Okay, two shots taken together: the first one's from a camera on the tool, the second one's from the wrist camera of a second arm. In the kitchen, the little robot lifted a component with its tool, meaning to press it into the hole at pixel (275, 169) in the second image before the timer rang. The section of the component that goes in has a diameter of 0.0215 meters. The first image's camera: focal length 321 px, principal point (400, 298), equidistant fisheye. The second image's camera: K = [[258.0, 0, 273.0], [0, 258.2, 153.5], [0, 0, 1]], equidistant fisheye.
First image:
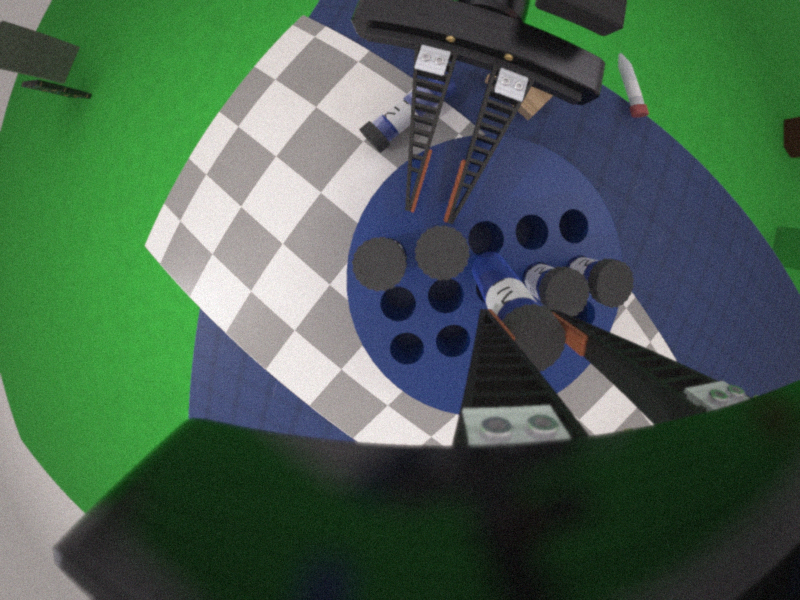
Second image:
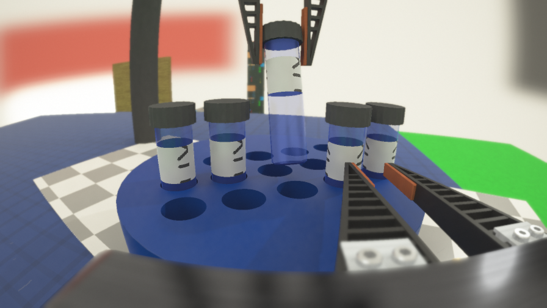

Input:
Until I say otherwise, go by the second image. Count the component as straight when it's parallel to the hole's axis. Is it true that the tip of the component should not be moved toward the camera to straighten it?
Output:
Yes
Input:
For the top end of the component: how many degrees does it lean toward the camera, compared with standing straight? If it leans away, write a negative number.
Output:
-13°
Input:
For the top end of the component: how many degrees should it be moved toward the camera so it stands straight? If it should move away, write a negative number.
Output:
+13°
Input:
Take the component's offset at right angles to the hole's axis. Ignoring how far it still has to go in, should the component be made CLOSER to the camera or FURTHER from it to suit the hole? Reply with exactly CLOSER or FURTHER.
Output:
FURTHER
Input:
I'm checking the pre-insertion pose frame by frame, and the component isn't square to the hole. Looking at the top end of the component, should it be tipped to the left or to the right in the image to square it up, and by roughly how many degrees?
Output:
To the right, about 5°
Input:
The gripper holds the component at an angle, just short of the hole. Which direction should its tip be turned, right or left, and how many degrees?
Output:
Left, 5 degrees
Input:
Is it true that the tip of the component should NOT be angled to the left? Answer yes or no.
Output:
no
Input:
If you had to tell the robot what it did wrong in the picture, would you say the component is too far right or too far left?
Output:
I'd say it's too far right.
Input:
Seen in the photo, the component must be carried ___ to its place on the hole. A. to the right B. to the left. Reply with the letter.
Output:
B
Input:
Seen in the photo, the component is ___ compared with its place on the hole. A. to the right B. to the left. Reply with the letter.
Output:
A
